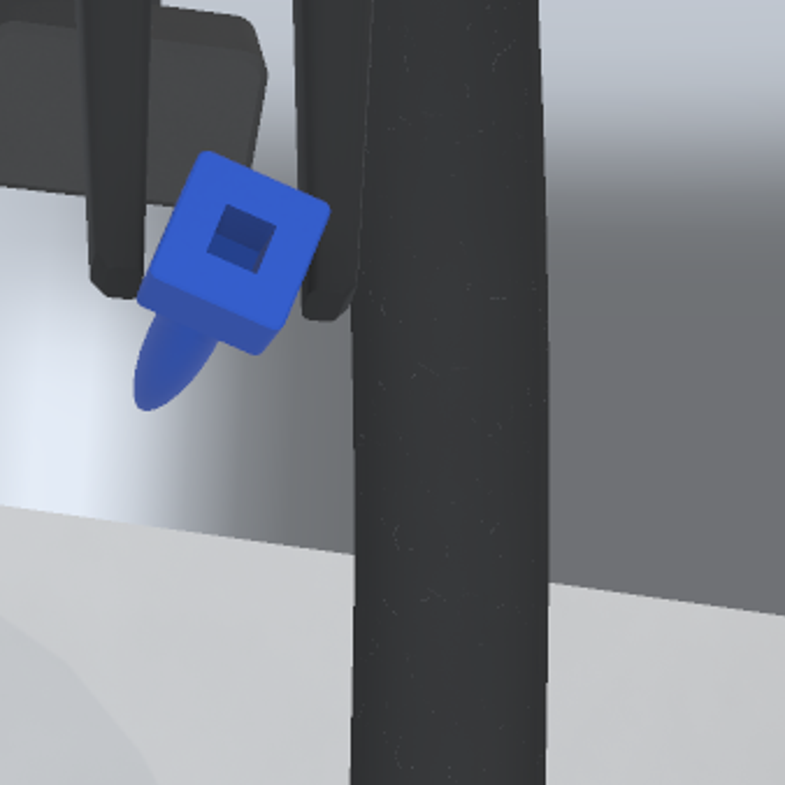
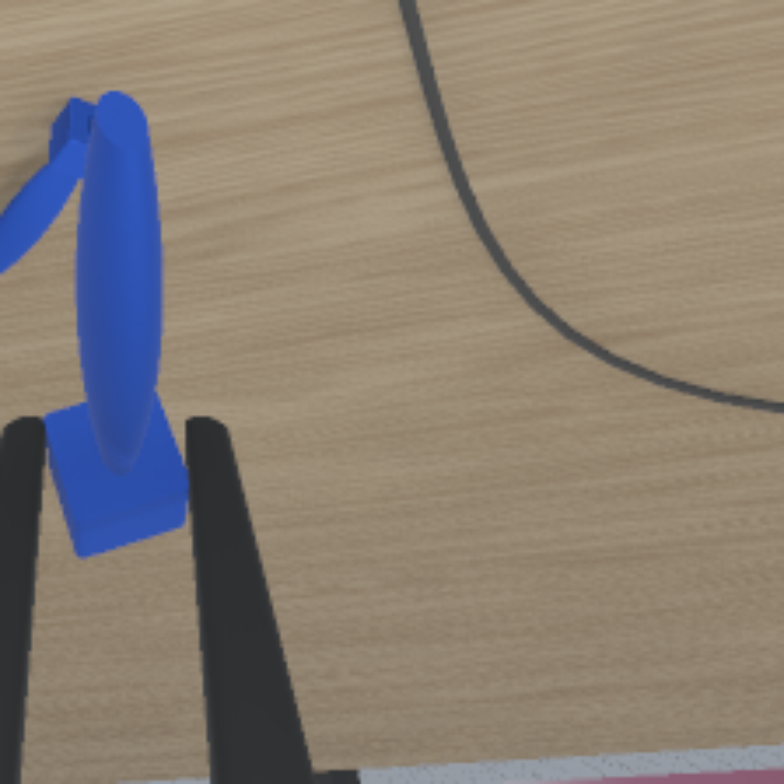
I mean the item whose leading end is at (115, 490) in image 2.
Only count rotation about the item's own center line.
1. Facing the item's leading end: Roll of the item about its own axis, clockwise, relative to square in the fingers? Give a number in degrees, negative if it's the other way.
18
